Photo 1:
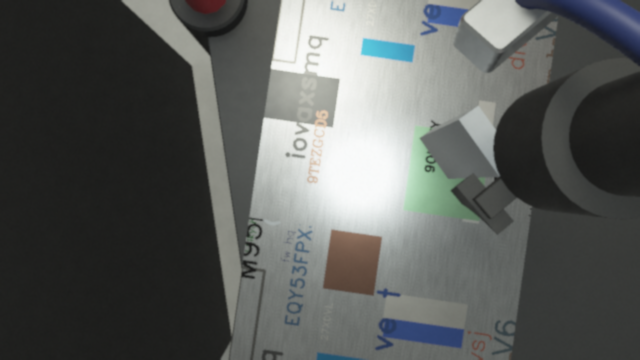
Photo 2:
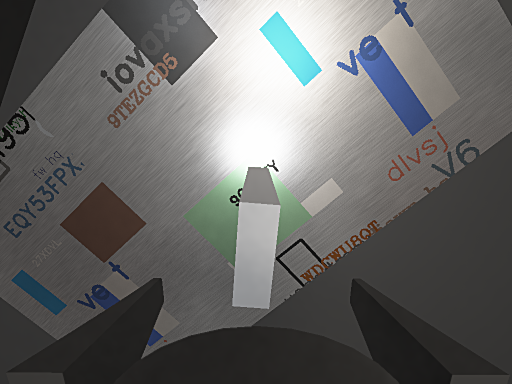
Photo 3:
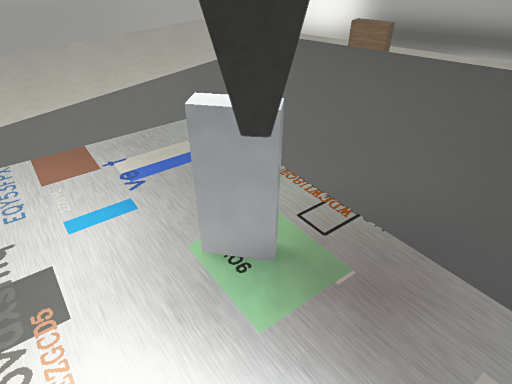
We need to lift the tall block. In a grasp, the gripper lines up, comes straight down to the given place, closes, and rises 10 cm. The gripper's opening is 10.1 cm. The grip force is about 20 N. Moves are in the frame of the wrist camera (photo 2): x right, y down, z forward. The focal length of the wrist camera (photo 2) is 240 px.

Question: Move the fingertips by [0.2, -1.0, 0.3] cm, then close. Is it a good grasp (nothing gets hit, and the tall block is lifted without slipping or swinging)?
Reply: Yes.

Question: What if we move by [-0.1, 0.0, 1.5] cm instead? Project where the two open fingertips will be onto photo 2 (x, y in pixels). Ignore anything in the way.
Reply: [171, 279] and [339, 279]

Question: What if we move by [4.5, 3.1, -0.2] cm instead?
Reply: [246, 348] and [437, 349]

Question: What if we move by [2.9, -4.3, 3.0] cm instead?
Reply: [223, 206] and [376, 207]

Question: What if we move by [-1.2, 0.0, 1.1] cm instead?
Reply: [149, 281] and [322, 282]
